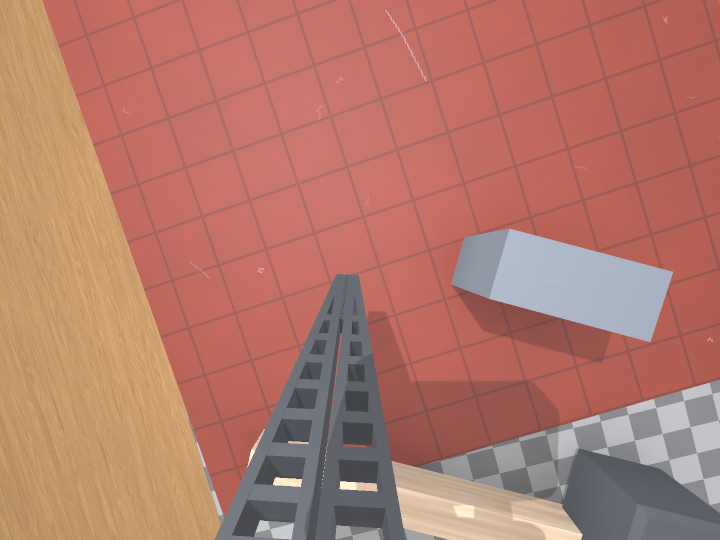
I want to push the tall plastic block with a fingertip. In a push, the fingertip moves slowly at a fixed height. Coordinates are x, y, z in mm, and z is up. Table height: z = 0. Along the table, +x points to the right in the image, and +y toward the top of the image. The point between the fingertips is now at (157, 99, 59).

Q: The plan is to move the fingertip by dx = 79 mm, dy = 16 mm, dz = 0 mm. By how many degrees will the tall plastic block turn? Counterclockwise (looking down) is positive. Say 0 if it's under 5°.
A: -13

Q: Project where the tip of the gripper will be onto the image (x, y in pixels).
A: (538, 242)

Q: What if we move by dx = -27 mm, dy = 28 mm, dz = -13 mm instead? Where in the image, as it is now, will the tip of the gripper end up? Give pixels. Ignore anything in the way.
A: (292, 220)

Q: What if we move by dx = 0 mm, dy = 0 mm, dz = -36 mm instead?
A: (353, 275)

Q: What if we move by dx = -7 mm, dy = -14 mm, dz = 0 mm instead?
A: (330, 315)

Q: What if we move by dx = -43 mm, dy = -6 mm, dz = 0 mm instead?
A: (247, 294)
